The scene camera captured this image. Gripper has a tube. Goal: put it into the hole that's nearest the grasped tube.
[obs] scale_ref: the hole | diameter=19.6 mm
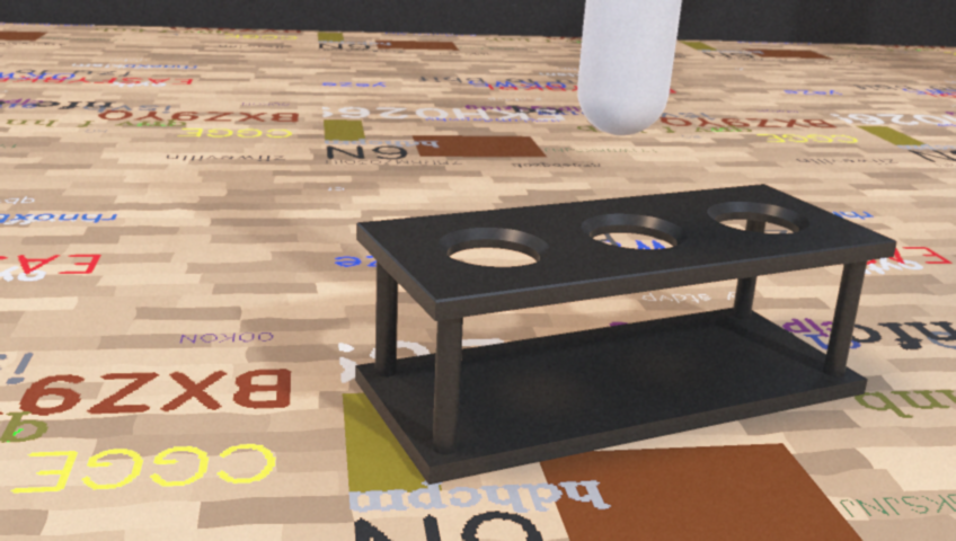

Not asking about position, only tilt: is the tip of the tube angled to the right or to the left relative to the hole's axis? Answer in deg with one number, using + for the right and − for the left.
-0.9

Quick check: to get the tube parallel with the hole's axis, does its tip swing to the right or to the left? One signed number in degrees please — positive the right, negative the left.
+0.9

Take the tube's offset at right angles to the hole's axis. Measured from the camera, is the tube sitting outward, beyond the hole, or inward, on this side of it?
Inward

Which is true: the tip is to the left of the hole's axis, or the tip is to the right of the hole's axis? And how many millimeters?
Left, 5.6 mm

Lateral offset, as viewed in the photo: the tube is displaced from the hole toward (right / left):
Left

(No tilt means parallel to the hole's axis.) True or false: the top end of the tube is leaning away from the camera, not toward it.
False

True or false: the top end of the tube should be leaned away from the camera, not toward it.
True

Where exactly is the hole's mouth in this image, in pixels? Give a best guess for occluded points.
[633, 230]

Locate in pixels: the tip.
[617, 133]

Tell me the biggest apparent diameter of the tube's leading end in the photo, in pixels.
18 px

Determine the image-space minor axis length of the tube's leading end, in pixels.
5 px

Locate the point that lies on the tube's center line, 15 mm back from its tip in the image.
[626, 62]

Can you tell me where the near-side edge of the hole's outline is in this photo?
[632, 244]

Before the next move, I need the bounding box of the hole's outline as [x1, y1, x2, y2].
[590, 216, 678, 245]

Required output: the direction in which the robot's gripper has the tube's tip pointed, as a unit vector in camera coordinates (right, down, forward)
[-0.06, 0.92, 0.40]

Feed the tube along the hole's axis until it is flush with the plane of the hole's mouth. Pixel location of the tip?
[607, 235]

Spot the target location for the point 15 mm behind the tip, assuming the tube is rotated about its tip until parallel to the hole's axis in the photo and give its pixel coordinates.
[625, 61]
